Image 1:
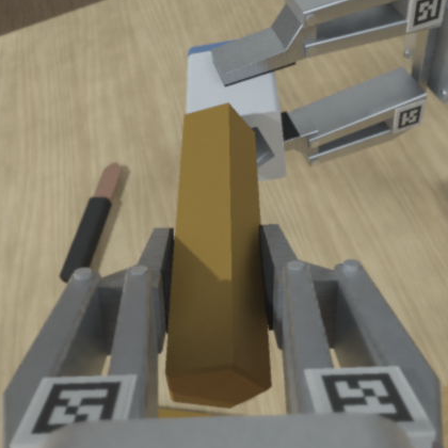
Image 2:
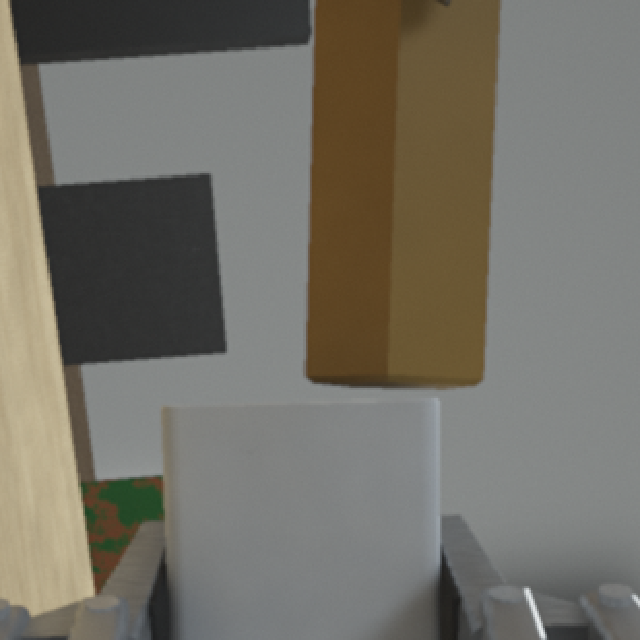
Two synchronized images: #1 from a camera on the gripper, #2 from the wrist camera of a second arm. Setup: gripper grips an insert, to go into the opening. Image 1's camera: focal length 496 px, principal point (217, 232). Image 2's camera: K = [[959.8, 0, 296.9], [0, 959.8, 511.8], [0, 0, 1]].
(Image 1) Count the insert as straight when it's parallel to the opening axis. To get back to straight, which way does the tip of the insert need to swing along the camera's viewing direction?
Toward the camera
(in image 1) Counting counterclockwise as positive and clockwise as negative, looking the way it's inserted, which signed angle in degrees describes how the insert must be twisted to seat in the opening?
-8°
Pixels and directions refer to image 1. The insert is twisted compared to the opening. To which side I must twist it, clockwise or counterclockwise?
Clockwise
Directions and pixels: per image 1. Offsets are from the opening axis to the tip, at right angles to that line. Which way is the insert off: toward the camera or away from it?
Toward the camera, 16.2 mm.
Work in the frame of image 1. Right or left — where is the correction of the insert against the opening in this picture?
Right
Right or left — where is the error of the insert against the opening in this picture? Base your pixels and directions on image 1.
Left
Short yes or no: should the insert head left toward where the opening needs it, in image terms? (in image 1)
No
